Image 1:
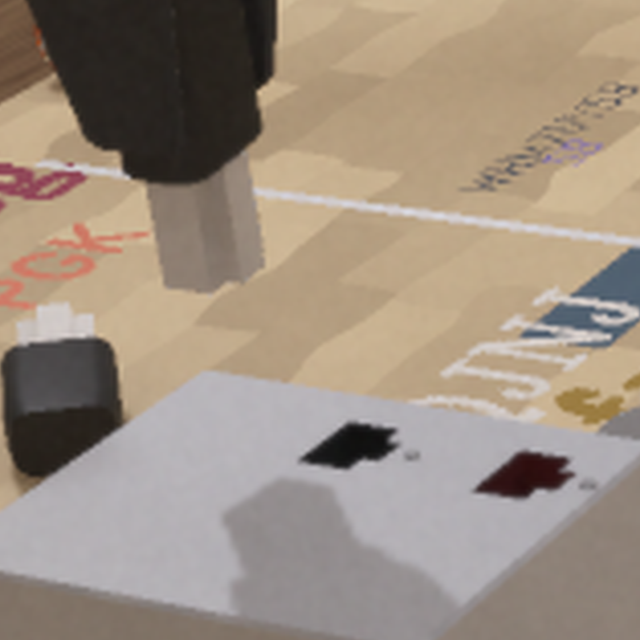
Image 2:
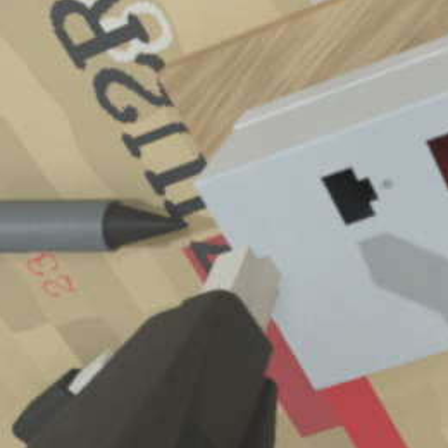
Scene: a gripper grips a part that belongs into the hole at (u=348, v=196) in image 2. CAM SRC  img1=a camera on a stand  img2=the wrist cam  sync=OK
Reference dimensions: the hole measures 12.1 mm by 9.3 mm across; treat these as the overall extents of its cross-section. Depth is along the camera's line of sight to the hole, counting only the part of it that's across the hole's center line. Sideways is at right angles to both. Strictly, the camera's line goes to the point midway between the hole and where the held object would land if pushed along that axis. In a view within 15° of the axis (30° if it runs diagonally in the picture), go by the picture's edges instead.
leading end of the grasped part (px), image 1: (214, 270)
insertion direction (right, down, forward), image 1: [0.05, 0.89, 0.45]
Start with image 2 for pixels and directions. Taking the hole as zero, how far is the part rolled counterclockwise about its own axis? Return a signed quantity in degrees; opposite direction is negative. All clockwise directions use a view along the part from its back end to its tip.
0
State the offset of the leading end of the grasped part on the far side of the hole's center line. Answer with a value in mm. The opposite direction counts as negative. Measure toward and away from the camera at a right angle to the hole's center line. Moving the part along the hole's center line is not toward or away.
11.9
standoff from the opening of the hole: 19.7 mm
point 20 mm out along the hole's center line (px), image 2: (328, 248)
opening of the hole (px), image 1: (348, 445)
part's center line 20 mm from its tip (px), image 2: (219, 348)
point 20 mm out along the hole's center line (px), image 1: (333, 287)
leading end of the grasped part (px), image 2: (249, 272)
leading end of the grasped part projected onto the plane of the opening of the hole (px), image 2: (277, 219)
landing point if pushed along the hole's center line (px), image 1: (231, 424)
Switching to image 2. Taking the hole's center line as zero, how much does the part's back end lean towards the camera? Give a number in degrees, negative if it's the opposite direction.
-4
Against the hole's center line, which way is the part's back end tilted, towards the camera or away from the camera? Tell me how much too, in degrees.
4° away
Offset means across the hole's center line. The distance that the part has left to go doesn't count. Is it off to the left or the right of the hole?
left
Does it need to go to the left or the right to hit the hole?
right
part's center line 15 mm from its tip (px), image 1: (194, 153)
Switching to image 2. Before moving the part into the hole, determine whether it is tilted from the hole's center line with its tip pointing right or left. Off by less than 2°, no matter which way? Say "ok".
left
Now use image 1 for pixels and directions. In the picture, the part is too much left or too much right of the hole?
Too much left
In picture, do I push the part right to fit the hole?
Yes
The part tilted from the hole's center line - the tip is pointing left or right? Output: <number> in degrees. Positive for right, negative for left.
3
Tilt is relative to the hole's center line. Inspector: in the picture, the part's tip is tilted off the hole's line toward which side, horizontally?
Right
